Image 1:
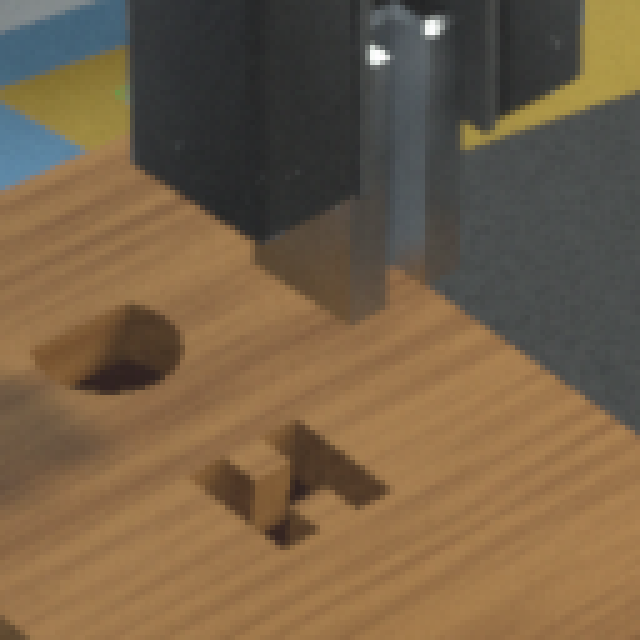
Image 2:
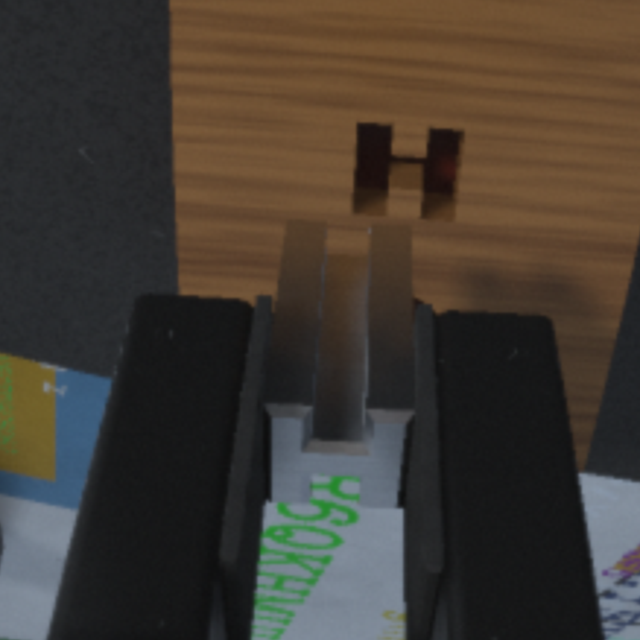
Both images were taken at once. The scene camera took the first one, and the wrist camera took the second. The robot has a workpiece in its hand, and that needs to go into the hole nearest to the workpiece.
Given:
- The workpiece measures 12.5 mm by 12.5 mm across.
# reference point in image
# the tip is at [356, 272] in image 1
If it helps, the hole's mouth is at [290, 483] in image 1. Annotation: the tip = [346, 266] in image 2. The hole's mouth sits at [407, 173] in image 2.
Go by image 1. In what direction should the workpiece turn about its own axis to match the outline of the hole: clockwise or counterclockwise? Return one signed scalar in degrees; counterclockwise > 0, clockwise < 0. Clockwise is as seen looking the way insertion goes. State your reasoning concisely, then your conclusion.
Across its tip, its midline runs from [308, 298] to [403, 246]
Matched to the hole, that would run from [308, 298] to [403, 246]
So it's rolled about 0°
Answer: 0
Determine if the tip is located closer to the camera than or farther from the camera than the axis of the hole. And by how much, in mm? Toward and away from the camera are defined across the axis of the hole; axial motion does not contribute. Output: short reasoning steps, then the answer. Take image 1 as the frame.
Image 1: tip at [356, 272], hole at [290, 483]
Image 2: tip at [346, 266], hole at [407, 173]
Let g be the gap along the axis, d the offset away from image 1's camera, and s the offset to the right in image 1
s ≈ 4.2 mm
In image 1 it looks 18.6 mm out along the axis: 0.76 g + 0.65 d = 18.6
In image 2 it looks -6.0 mm across the axis (right is positive): -0.73 d - 0.68 s = -6.0
Solving: g = 20.8 mm, d = 4.3 mm
Answer: 4.3 mm farther
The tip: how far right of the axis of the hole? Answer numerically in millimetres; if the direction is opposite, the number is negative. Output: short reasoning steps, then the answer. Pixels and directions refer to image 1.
Tip at [356, 272], hole at [290, 483]
Gap along the axis ≈ 20.8 mm
Pushed straight in, it lands at [341, 455]
Its miss has a component of 48.0 px right
Scale that way ≈ 11.5 px/mm
Offset = 48.0 / 11.5 = 4.2 mm
Answer: 4.2
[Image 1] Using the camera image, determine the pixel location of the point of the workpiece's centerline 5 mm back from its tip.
[356, 225]
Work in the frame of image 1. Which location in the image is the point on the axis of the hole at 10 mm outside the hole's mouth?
[297, 395]
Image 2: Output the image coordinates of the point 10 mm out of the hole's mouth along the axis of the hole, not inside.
[405, 216]
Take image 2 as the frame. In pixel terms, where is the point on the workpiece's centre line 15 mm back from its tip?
[341, 365]
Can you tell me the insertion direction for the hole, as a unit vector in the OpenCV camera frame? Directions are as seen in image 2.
[0.02, -0.53, 0.85]
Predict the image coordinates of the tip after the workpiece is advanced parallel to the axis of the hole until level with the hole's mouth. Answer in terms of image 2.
[357, 170]
